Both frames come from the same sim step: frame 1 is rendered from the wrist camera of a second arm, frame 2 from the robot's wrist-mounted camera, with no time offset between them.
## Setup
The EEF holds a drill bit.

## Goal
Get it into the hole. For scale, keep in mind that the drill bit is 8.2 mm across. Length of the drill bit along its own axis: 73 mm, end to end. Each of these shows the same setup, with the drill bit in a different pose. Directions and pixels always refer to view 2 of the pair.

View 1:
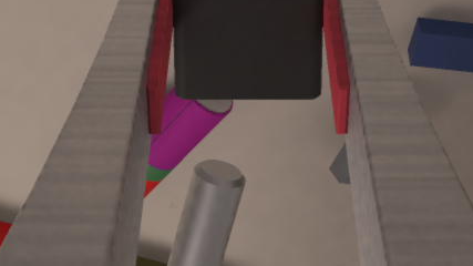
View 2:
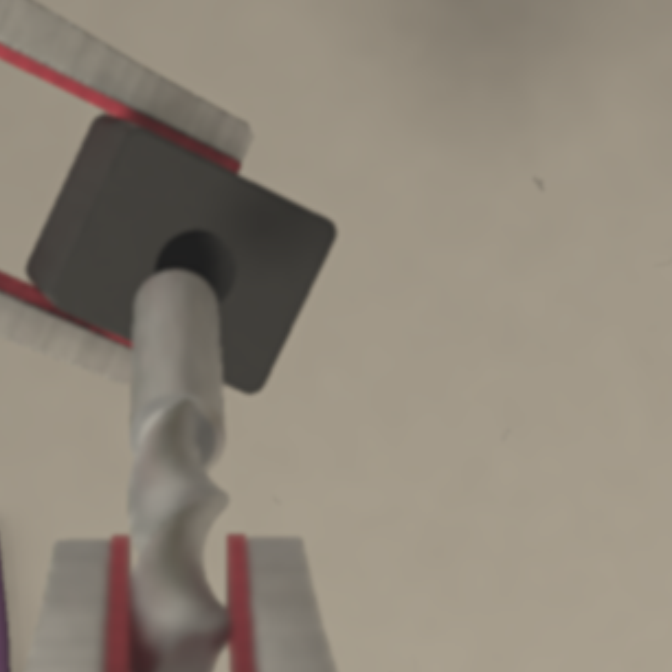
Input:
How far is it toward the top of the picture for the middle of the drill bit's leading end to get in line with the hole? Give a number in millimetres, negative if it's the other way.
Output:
1.0
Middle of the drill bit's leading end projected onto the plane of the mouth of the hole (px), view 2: (142, 282)
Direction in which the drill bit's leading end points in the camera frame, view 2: [-0.01, -0.45, 0.89]
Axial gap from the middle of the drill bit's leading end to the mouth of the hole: 16.0 mm

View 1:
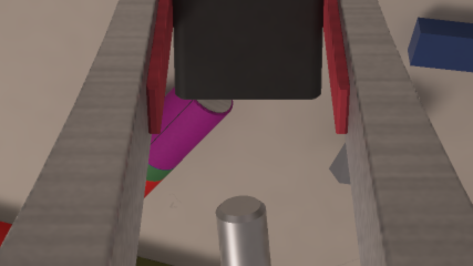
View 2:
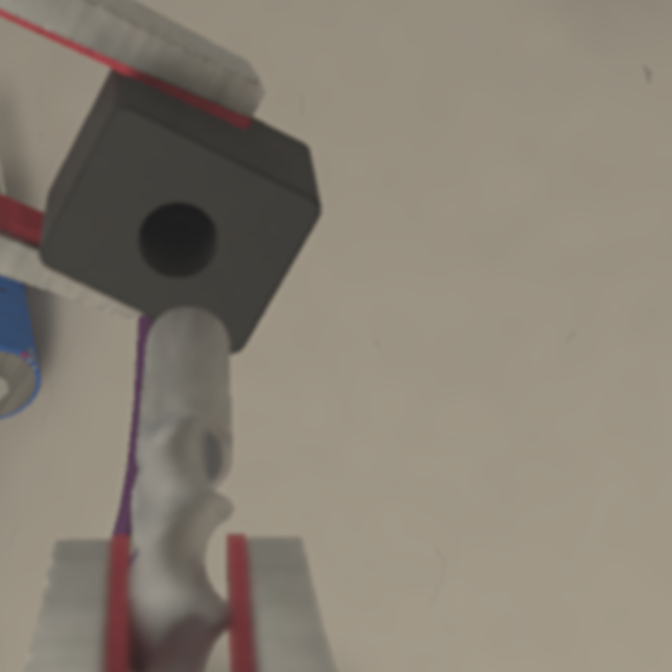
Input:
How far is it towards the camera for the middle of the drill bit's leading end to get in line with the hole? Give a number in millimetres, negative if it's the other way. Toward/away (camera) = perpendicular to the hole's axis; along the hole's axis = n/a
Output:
1.1
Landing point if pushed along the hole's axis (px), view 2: (185, 249)
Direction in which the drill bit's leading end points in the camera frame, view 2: [0.01, -0.38, 0.92]
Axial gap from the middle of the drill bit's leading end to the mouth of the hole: 26.2 mm

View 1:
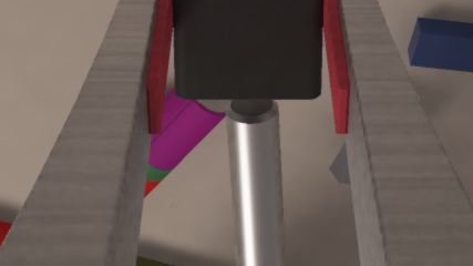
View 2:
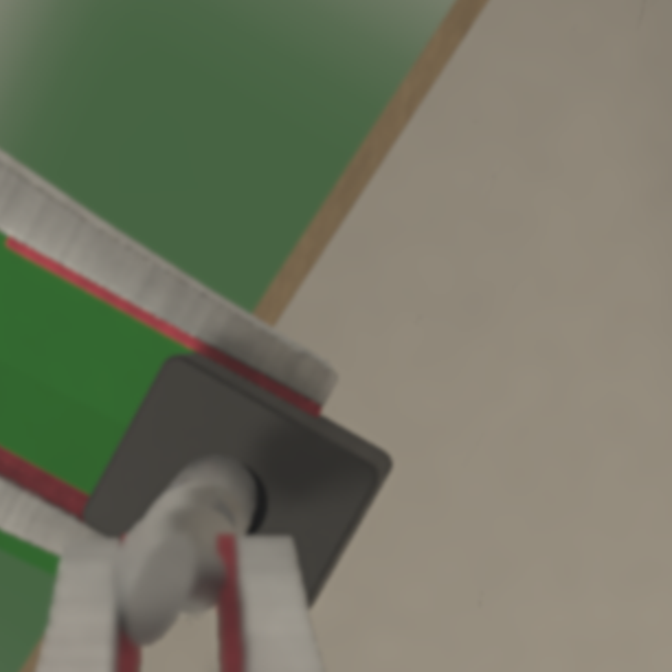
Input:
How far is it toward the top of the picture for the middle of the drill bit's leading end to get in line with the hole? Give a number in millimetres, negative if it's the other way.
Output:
-1.4
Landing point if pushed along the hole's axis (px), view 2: (226, 489)
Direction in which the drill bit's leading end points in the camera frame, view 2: [0.07, -0.11, 0.99]
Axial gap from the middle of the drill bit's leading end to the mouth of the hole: 6.9 mm

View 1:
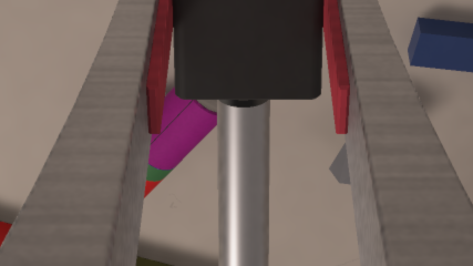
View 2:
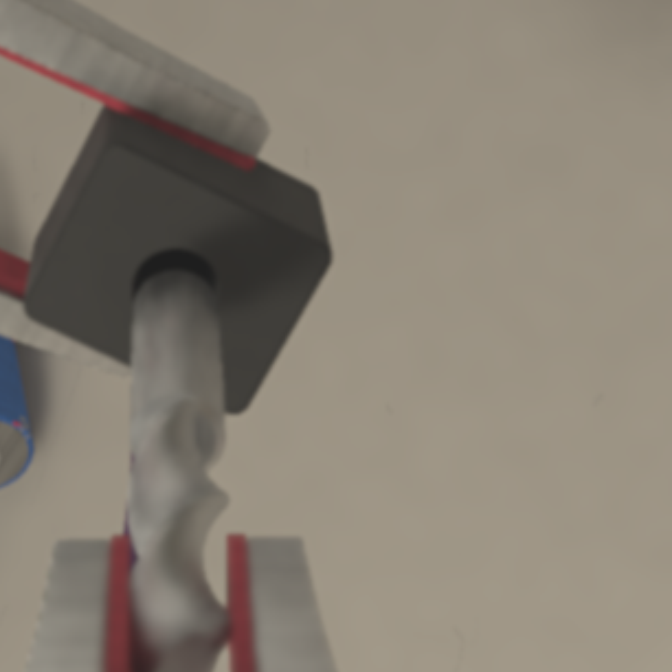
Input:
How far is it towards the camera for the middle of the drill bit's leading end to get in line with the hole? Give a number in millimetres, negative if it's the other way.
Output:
0.0
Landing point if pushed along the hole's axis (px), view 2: (175, 290)
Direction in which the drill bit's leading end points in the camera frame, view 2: [-0.01, -0.45, 0.89]
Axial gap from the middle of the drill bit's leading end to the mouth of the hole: 4.8 mm

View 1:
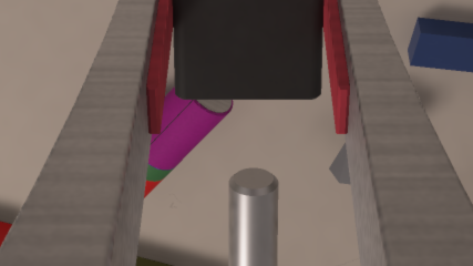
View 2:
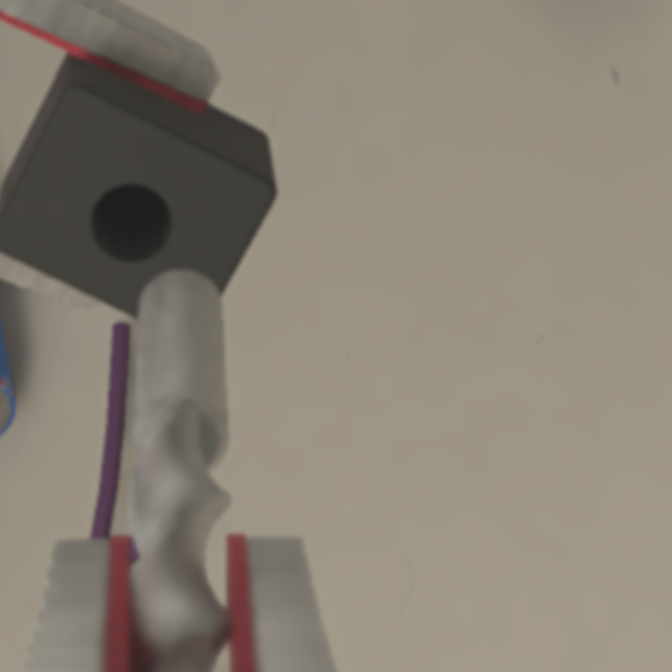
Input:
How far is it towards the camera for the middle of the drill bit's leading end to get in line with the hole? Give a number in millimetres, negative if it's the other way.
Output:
0.8
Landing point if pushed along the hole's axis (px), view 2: (179, 231)
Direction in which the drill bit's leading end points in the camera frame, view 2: [0.00, -0.45, 0.89]
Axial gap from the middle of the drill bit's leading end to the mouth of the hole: 23.5 mm

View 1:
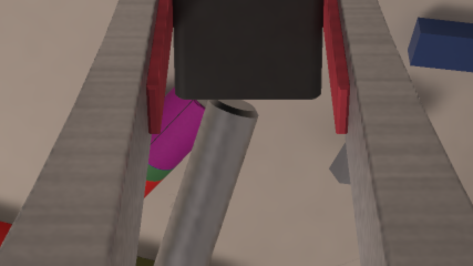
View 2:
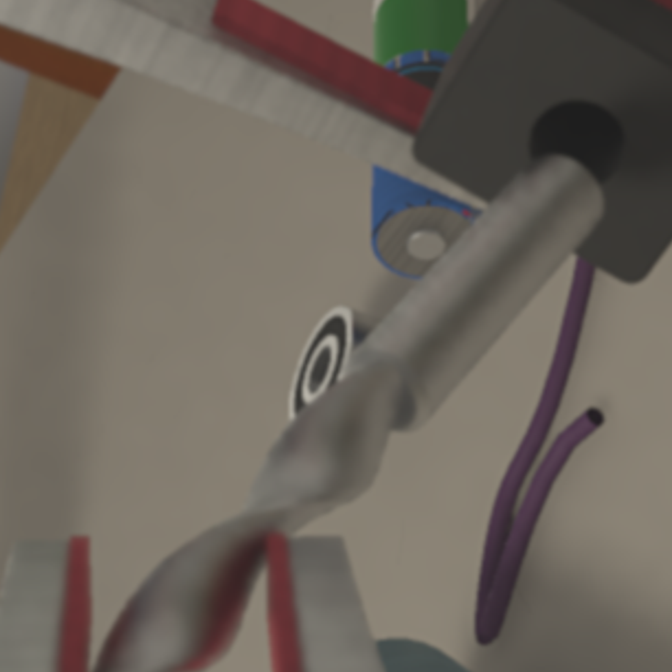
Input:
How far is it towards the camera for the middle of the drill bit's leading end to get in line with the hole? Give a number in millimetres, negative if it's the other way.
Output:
1.3
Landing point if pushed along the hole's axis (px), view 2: (573, 158)
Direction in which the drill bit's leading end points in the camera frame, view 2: [0.56, -0.60, 0.57]
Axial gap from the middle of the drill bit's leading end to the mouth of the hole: 7.2 mm
